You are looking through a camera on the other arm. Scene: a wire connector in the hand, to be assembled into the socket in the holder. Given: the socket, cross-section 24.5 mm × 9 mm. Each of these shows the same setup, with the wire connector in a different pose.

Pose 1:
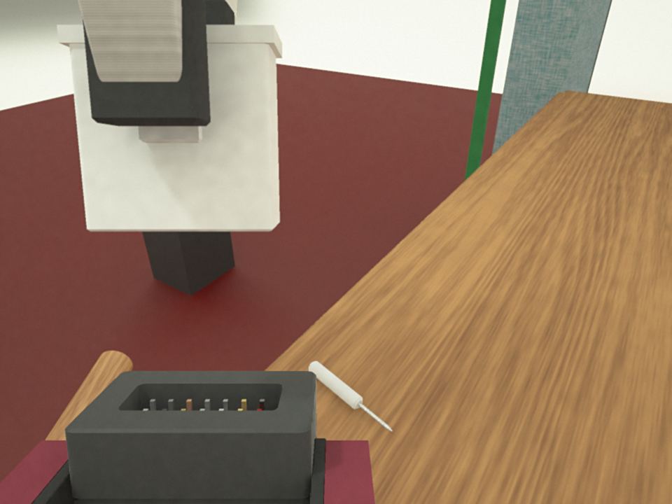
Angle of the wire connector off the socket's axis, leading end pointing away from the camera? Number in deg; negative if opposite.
0
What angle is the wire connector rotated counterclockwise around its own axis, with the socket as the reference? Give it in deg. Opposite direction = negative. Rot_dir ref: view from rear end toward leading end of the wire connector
0
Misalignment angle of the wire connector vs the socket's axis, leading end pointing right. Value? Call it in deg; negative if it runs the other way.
0
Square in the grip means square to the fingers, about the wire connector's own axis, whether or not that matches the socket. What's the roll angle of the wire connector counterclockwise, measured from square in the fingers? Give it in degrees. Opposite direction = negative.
0
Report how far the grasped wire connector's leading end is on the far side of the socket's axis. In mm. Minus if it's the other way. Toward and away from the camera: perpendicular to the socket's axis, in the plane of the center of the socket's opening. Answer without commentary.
-6.7
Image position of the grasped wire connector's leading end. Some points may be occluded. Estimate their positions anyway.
(188, 227)
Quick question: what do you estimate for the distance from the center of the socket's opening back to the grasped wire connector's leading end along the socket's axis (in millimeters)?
28.3

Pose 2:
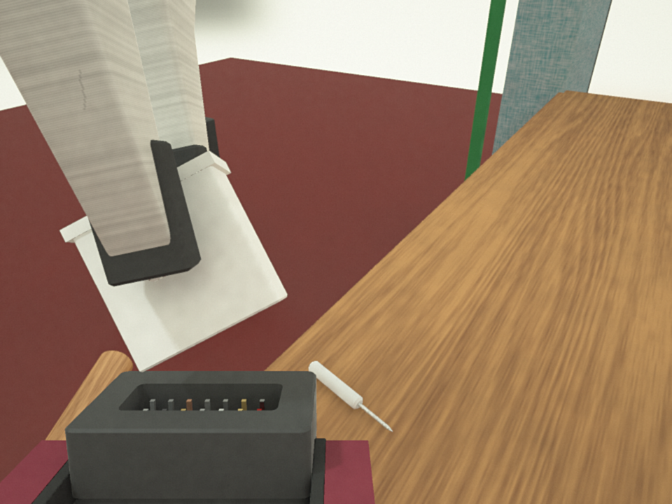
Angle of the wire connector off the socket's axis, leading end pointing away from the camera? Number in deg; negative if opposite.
-19
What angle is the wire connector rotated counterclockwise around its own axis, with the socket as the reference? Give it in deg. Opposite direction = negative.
0
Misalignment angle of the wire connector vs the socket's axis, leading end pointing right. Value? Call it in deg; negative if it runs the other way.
23
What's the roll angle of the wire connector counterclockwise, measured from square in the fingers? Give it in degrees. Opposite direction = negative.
3
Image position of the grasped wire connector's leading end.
(217, 333)
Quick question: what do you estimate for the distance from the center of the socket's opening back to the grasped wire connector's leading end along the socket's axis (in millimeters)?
10.6
